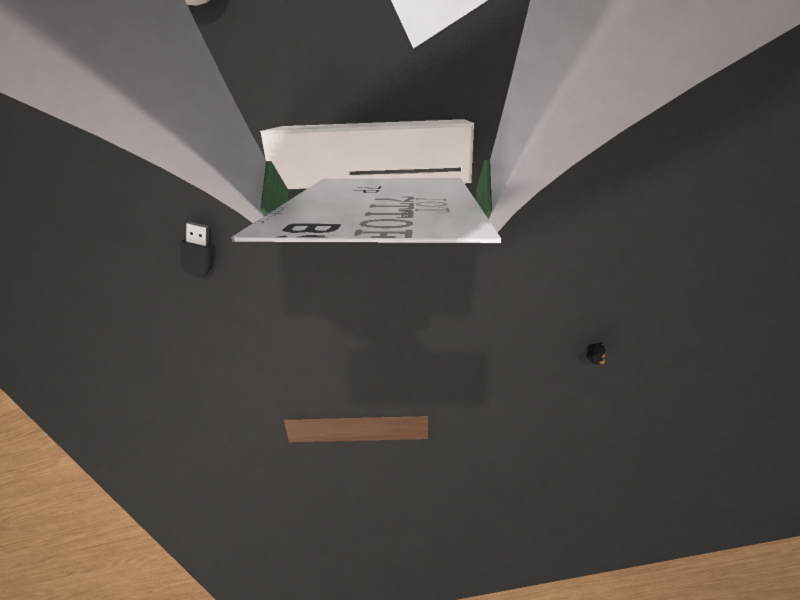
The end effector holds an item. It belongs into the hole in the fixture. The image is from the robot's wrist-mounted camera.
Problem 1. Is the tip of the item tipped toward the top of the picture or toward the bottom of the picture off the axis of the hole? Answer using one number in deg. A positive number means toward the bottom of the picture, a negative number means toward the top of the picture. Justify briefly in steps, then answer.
Tip at (391, 179)
50 mm back along its center line: (380, 204)
If it were straight, that would be at (385, 211)
The difference has a component of 6.6 px toward the top of the picture
At about 3.54 px/mm, that's 6.6 / 3.54 = 1.9 mm
Its back end leans asin(1.9 / 50) = 2° that way, so its tip points toward the bottom of the picture
So: +2
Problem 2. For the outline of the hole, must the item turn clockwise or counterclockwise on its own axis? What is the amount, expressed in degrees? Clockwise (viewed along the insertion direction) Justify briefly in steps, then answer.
Across its tip, its midline runs from (327, 179) to (457, 179)
Matched to the hole, that would run from (327, 181) to (457, 177)
So it's rolled about 1° clockwise
So: Counterclockwise, 1°
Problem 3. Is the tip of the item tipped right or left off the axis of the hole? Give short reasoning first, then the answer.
Tip at (391, 179)
50 mm back along its center line: (380, 204)
If it were straight, that would be at (385, 211)
The difference has a component of 5.3 px left
At about 3.55 px/mm, that's 5.3 / 3.55 = 1.5 mm
Its back end leans asin(1.5 / 50) = 2° that way, so its tip points right
So: Right
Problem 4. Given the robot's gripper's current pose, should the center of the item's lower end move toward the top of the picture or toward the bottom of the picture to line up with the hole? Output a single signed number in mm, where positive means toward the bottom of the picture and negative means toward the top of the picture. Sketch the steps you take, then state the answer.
Tip at (391, 179), hole at (404, 171)
Gap along the axis ≈ 41.5 mm
Pushed straight in, it lands at (394, 164)
Its miss has a component of 7.4 px toward the top of the picture
Scale that way ≈ 2.13 px/mm
Offset = 7.4 / 2.13 = 3.5 mm
So: +3.5
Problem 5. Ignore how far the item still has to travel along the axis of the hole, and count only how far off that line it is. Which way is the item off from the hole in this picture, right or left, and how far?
Left, 5.1 mm
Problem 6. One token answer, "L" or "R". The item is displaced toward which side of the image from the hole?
L
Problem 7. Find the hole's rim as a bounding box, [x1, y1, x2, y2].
[350, 167, 459, 175]
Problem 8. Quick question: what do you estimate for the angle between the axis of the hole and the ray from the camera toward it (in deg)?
9°
